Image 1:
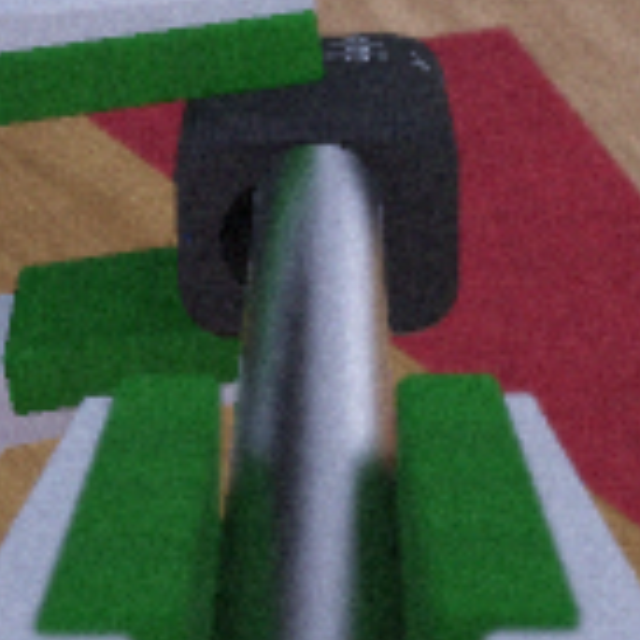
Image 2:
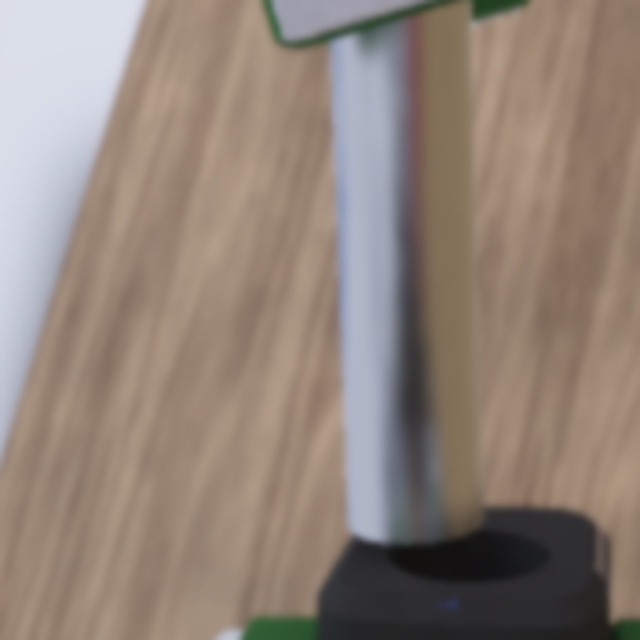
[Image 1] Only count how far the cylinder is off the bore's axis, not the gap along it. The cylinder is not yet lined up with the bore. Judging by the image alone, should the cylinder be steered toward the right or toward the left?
Toward the left
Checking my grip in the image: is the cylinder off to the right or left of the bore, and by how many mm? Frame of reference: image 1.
Right, 2 mm
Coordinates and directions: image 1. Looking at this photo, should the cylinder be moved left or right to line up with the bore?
It should be moved left.
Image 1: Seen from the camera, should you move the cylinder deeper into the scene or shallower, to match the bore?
Deeper
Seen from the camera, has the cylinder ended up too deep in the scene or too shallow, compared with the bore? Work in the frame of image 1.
Too shallow
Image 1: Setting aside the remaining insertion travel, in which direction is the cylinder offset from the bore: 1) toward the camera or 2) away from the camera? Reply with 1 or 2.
1
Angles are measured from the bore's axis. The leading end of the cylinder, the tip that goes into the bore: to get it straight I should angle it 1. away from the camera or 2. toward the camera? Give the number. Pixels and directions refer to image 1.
2
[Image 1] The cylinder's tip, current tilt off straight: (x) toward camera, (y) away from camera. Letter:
y
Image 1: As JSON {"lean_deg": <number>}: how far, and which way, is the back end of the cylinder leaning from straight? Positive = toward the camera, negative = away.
{"lean_deg": 2}
